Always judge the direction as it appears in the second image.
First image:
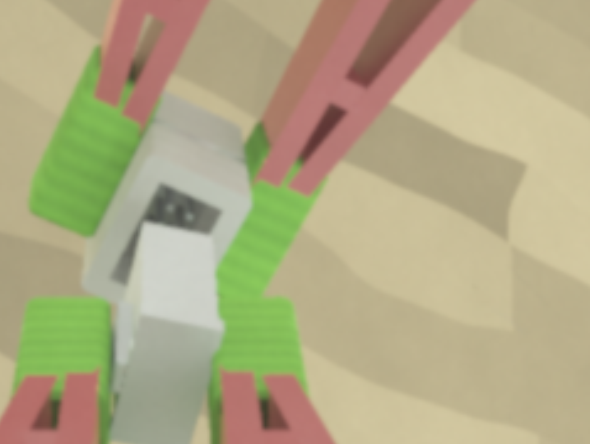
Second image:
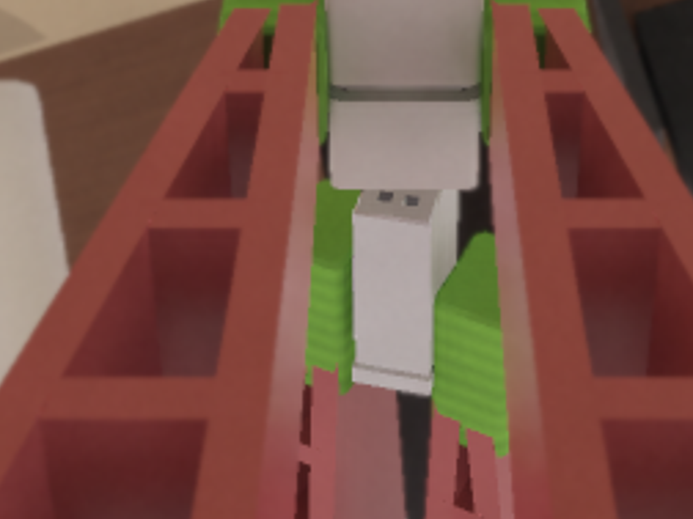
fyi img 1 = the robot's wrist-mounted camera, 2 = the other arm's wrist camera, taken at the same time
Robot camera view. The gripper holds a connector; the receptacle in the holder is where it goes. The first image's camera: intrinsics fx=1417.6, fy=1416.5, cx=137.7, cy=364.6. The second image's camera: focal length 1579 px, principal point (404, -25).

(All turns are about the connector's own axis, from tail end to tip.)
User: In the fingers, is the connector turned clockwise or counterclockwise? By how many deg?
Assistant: 13° counterclockwise
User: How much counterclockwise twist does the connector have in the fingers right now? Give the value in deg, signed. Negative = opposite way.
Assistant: +13
